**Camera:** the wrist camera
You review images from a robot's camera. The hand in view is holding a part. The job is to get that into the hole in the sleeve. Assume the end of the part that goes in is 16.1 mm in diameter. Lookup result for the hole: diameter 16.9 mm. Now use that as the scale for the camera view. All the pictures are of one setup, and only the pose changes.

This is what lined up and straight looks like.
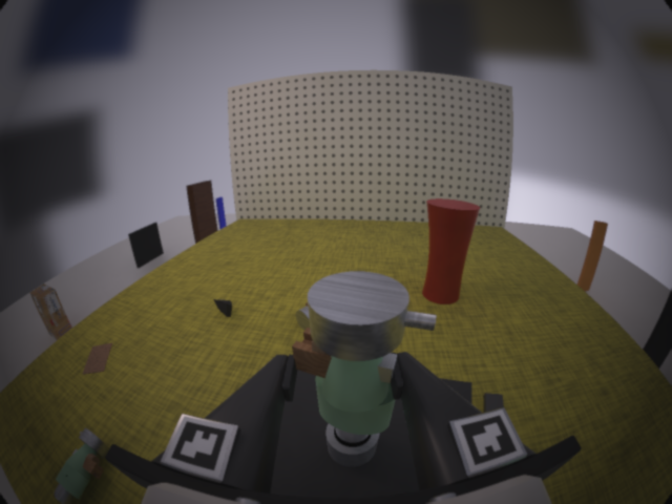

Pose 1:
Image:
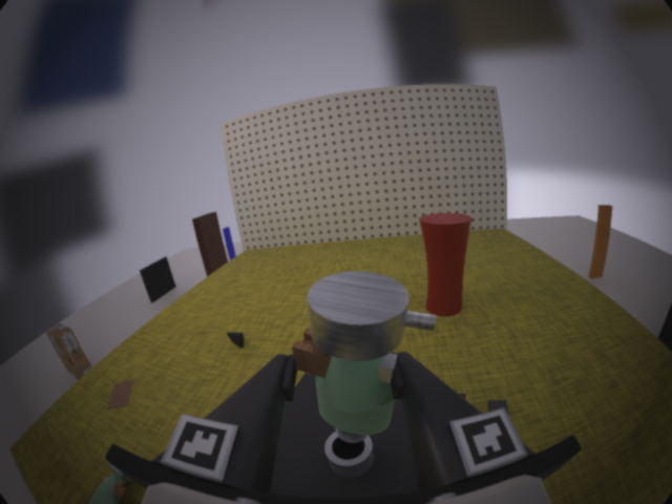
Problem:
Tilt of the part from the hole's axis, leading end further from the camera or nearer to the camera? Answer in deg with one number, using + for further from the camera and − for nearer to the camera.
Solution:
4.8

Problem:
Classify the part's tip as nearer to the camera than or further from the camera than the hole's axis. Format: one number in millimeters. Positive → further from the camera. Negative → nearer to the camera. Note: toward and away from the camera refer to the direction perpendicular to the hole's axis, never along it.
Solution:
-3.3

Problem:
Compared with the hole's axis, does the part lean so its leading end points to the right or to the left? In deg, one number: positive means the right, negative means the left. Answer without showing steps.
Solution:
-5.9

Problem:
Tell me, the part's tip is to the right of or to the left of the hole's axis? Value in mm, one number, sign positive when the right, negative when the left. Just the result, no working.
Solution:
3.7
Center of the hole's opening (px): [348, 446]
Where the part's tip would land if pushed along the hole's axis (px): [356, 449]
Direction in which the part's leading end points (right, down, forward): [0.02, 0.93, 0.37]

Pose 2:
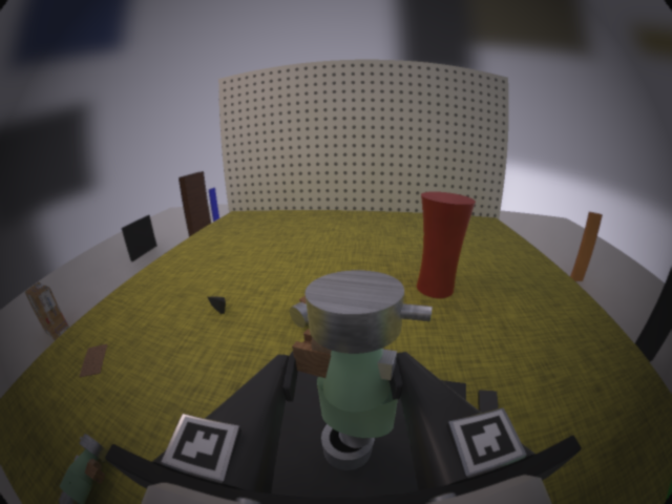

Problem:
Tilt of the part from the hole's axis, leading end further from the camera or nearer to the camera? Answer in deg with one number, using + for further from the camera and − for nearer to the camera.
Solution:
-6.8

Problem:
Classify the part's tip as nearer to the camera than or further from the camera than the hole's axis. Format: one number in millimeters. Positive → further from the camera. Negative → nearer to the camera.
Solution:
-1.5

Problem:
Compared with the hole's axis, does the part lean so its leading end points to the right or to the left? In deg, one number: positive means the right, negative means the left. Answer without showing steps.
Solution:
2.6

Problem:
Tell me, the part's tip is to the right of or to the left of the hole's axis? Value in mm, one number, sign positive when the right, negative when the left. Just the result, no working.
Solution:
4.2
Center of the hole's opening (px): [347, 437]
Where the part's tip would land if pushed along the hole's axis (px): [356, 440]
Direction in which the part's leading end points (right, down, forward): [0.05, 0.95, 0.30]

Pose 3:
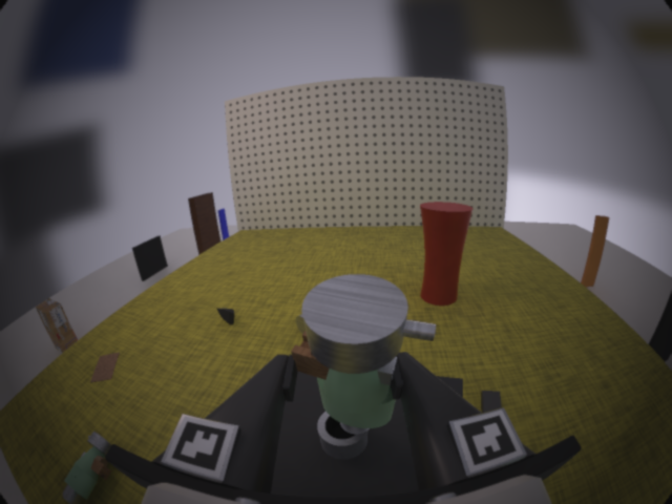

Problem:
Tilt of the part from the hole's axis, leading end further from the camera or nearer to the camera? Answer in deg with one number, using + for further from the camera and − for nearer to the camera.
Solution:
8.7

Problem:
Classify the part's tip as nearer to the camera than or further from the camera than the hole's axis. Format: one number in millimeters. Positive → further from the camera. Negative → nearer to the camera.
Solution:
-0.8

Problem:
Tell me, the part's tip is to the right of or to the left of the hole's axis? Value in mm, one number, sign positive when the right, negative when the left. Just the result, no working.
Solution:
6.9
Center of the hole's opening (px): [342, 424]
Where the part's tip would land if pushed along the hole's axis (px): [356, 425]
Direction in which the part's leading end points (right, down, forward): [0.06, 0.88, 0.48]

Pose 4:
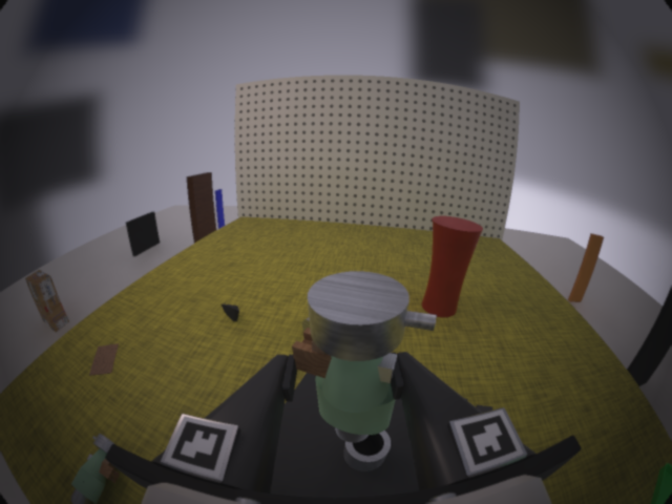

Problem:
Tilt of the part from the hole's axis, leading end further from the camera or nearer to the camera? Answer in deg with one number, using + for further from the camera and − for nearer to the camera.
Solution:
-0.1

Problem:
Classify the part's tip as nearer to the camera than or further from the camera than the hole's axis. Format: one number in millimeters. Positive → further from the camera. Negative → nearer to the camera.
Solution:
-7.3

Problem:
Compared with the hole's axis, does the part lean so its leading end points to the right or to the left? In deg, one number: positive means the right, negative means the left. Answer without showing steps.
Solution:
3.2

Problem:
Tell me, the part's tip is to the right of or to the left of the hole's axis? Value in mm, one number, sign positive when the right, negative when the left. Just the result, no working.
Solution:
-9.0
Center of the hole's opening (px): [368, 442]
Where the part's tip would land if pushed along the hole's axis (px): [349, 449]
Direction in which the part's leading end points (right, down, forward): [0.02, 0.93, 0.37]

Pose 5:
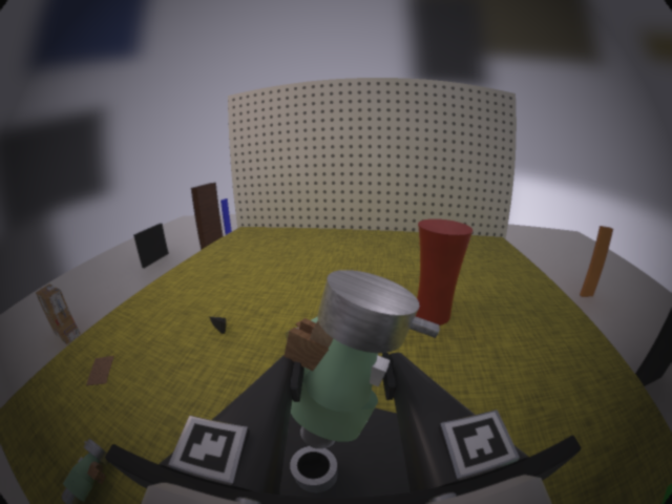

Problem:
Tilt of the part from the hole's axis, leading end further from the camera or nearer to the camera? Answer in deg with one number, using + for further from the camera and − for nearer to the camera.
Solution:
-2.5

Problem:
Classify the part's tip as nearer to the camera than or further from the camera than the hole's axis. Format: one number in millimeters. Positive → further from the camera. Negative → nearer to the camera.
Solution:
1.5

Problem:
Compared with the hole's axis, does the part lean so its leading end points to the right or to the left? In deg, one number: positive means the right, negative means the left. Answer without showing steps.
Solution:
-17.0

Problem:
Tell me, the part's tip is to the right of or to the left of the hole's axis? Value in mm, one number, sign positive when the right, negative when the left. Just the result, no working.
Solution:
4.5
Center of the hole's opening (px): [313, 465]
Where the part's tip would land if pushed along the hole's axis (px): [321, 461]
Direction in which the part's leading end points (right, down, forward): [-0.26, 0.93, 0.26]

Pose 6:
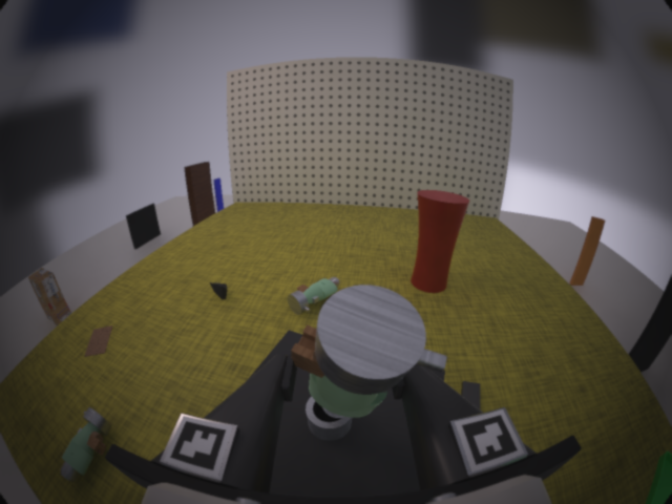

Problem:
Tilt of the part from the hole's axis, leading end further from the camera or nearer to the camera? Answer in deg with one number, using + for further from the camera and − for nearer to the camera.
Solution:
15.9

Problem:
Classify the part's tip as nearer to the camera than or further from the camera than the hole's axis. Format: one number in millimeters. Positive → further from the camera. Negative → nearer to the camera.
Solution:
-1.9

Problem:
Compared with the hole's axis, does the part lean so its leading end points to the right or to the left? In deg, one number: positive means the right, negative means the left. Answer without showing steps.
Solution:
-6.1

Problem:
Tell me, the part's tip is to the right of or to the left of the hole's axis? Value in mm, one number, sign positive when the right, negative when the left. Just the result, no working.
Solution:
4.1
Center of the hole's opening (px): [329, 408]
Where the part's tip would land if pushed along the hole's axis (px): [337, 411]
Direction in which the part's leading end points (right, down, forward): [-0.11, 0.74, 0.66]
